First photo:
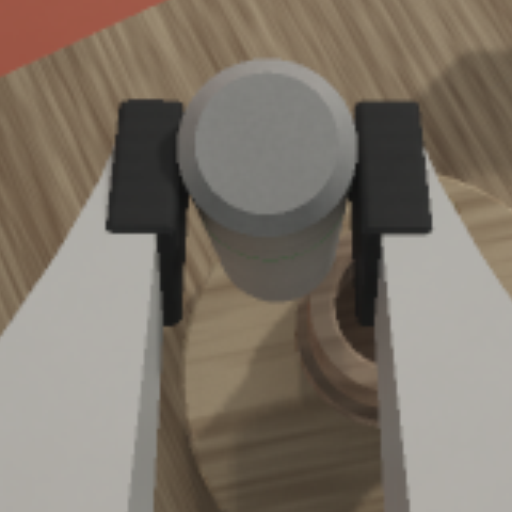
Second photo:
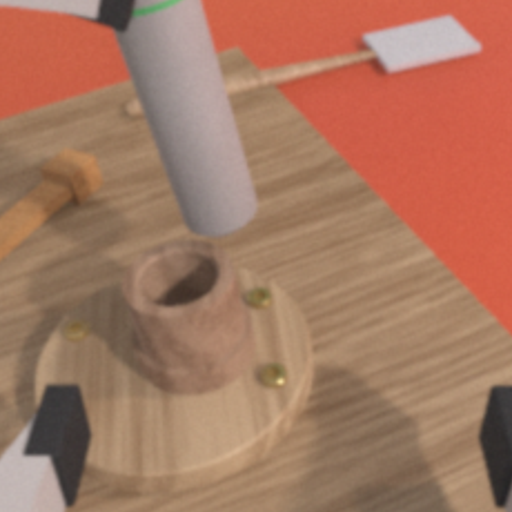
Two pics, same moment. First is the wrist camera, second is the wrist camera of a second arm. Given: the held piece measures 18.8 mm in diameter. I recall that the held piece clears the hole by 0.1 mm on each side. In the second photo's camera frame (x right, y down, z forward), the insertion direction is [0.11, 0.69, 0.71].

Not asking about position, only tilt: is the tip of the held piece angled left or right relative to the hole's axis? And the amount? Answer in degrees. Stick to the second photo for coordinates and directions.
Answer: Right, 5.7°

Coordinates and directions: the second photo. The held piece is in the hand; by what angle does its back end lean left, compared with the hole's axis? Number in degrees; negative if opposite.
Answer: 5.7

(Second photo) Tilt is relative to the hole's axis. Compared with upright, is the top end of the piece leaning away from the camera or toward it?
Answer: away

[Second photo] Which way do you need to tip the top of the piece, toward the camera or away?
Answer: toward

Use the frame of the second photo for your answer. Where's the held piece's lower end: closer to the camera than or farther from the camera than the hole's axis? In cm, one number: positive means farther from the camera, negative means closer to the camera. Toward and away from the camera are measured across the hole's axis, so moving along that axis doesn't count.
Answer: 1.5

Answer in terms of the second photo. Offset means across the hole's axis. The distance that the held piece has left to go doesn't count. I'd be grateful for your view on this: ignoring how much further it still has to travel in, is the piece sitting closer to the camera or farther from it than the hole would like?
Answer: farther

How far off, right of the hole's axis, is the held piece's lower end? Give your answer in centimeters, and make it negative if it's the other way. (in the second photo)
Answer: 1.4

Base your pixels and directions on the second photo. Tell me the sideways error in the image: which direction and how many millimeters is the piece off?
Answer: Right, 14 mm
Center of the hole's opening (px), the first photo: [396, 304]
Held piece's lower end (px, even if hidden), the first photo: [277, 242]
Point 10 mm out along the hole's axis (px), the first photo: [401, 291]
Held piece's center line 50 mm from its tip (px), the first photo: [271, 189]
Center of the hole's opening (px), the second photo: [177, 276]
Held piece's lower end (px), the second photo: [222, 218]
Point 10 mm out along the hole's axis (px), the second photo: [169, 244]
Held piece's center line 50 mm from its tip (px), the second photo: [160, 27]
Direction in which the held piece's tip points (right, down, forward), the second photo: [0.21, 0.70, 0.68]
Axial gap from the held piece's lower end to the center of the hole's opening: 0.2 cm
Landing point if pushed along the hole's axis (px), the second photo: [224, 224]
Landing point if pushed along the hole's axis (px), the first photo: [277, 245]
